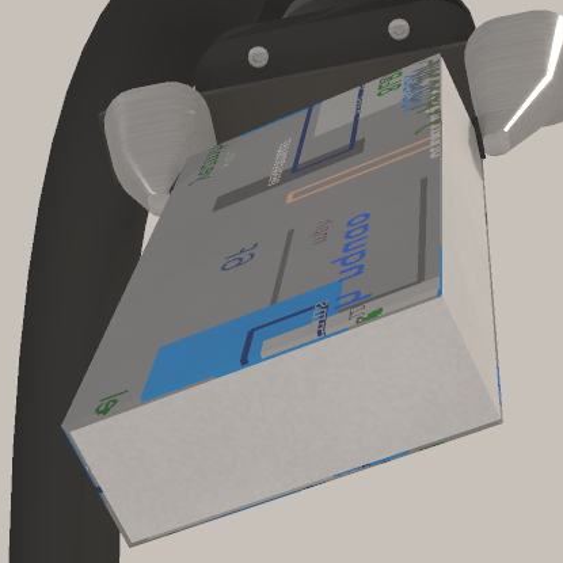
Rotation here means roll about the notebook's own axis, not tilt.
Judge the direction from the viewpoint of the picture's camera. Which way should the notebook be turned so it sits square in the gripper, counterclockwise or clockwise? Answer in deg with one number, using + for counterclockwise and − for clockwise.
-13
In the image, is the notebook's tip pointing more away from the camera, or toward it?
toward
